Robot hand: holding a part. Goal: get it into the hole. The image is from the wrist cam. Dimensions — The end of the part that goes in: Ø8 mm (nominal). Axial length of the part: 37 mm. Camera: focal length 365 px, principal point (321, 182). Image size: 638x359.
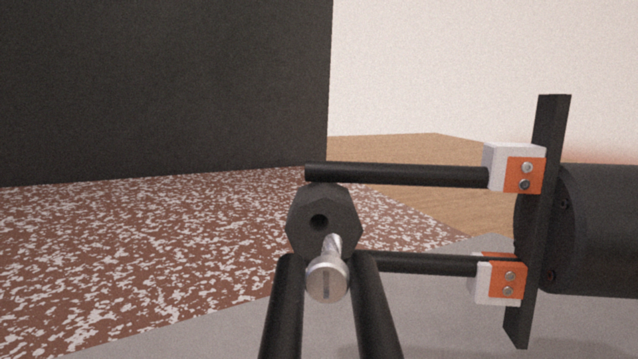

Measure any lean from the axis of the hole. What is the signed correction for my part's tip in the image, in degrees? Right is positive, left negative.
-6.4°

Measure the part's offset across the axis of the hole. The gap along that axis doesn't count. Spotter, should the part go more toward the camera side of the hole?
Yes

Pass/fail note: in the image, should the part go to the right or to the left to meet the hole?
To the left
